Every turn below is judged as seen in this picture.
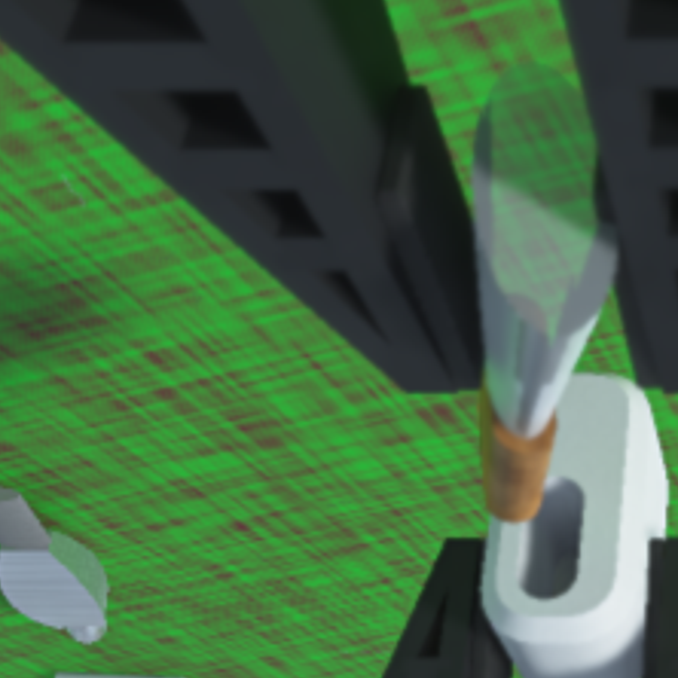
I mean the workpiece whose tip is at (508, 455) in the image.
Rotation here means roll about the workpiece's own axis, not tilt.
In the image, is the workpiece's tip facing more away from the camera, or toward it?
Away
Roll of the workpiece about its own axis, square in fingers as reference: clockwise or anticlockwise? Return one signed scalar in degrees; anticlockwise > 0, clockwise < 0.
+7
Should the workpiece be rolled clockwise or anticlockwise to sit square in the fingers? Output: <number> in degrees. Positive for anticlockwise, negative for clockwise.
-7
